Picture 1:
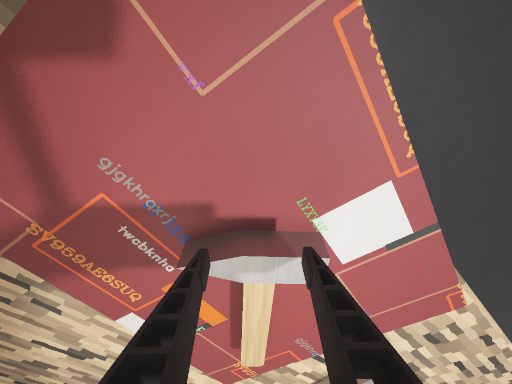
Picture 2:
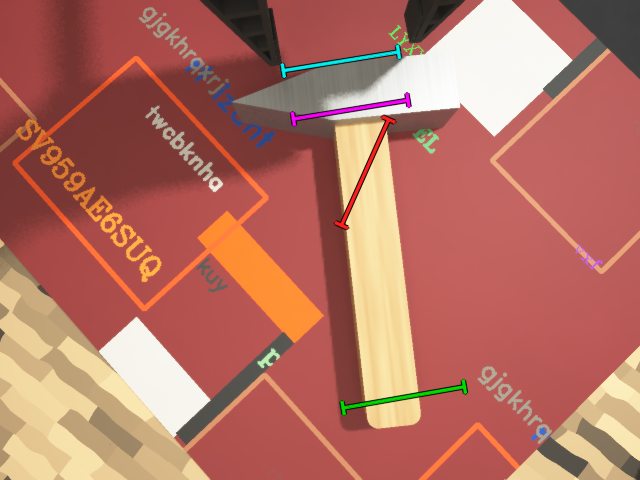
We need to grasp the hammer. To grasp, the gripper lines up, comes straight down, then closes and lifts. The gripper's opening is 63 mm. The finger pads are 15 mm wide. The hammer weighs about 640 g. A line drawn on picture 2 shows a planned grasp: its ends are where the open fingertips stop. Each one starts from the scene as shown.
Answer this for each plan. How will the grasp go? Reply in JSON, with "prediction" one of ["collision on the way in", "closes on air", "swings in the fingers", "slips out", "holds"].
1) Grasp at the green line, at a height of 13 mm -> {"prediction": "swings in the fingers"}
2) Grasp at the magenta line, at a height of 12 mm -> {"prediction": "collision on the way in"}
